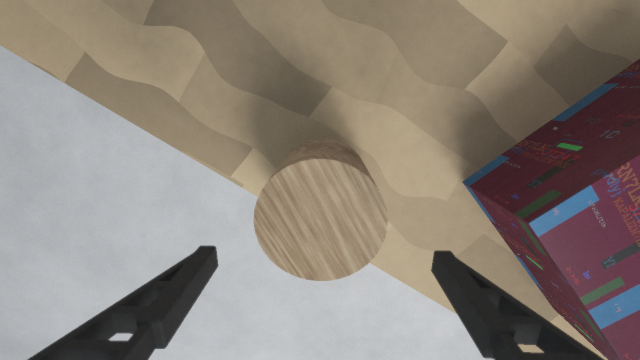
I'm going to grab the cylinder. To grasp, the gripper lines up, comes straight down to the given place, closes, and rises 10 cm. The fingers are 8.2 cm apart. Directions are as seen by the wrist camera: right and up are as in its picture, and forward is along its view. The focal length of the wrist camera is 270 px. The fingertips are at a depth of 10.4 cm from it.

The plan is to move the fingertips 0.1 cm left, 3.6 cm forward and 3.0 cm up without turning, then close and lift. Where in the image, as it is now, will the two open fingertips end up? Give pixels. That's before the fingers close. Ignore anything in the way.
(242, 178) and (400, 180)

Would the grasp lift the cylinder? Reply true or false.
true

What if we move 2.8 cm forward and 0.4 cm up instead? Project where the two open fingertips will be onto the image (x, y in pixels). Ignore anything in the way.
(239, 231) and (407, 234)

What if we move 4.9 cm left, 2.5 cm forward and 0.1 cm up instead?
(135, 240) and (306, 243)
